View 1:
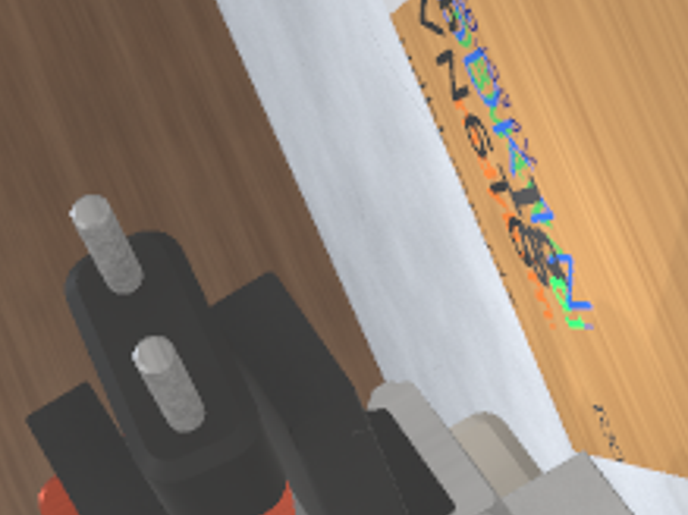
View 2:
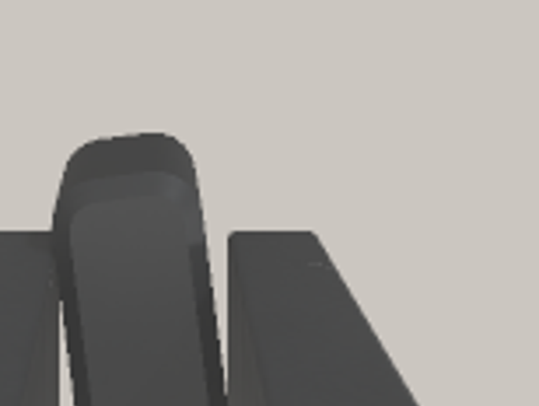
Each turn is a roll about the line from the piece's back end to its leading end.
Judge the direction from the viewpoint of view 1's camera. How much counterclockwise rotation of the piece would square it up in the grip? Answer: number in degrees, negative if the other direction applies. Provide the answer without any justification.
7
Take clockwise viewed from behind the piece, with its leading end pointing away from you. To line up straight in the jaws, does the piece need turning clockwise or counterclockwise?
clockwise
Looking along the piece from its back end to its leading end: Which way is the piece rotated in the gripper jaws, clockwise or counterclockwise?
counterclockwise
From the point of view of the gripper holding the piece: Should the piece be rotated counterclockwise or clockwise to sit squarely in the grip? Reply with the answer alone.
clockwise
